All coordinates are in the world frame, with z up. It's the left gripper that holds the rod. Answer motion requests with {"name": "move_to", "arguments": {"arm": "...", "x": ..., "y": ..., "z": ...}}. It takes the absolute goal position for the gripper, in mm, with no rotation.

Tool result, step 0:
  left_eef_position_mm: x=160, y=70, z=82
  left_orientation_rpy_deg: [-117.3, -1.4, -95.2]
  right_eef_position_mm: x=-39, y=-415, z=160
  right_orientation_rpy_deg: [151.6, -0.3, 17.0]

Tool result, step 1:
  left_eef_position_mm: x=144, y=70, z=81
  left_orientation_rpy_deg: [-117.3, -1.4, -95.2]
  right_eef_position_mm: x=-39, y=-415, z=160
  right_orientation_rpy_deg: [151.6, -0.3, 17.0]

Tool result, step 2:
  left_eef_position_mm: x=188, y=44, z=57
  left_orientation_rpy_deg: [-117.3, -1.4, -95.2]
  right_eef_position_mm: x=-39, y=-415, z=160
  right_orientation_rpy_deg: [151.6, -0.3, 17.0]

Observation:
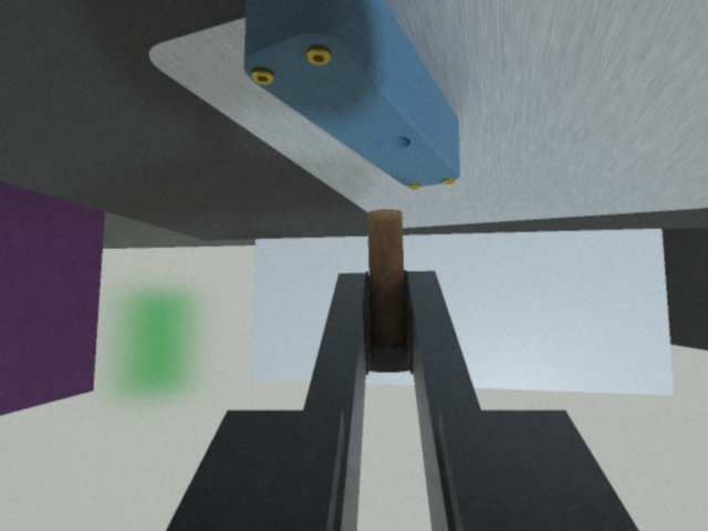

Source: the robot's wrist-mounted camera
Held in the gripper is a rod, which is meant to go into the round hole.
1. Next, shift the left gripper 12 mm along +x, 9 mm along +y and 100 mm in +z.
{"name": "move_to", "arguments": {"arm": "left", "x": 200, "y": 53, "z": 157}}
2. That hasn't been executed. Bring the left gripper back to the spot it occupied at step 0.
{"name": "move_to", "arguments": {"arm": "left", "x": 160, "y": 70, "z": 82}}
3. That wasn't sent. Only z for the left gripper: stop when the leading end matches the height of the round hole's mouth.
{"name": "move_to", "arguments": {"arm": "left", "x": 188, "y": 44, "z": 33}}
